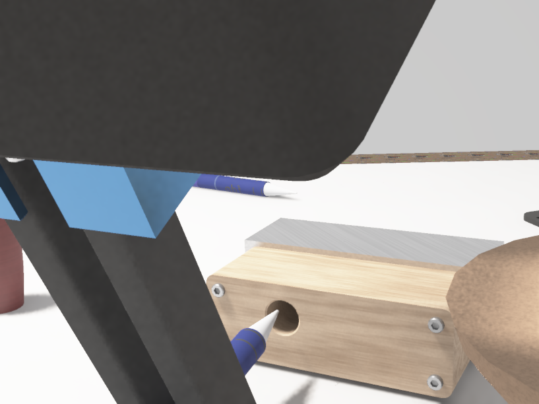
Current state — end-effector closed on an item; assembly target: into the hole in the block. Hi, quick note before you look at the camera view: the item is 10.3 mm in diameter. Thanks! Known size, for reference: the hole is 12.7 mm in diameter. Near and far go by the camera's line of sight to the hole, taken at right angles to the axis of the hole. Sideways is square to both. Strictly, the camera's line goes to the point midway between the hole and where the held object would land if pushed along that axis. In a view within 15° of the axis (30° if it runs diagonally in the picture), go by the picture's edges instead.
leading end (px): x=277, y=311
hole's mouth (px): x=282, y=317
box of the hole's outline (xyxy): [266, 300, 298, 334]
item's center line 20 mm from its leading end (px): x=254, y=338
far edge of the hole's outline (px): x=270, y=327
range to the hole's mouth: 27.6 cm
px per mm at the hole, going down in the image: 2.9
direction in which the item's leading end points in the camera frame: [0.37, -0.31, 0.87]
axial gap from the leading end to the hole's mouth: 2.7 mm
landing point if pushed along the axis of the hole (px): x=280, y=308
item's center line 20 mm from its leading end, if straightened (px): x=249, y=334

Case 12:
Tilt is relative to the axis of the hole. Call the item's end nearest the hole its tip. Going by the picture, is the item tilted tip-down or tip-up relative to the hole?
tip-up

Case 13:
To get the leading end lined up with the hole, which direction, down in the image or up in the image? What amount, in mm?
down, 2.8 mm

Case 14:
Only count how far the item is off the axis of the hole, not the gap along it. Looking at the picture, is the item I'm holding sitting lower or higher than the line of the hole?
higher

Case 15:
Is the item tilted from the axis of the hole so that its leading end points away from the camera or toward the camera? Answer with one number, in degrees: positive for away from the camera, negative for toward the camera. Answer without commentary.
2

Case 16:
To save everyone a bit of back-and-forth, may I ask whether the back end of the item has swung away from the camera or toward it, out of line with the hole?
Toward

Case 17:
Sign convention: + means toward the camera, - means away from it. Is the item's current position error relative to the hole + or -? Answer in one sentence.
The error is +.

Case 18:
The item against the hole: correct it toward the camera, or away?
away
